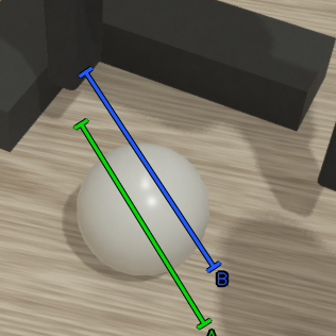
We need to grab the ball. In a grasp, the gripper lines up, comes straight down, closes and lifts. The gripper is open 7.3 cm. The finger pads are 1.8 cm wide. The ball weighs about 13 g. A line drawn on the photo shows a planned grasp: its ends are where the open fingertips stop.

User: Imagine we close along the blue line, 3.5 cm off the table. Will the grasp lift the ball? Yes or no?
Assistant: No
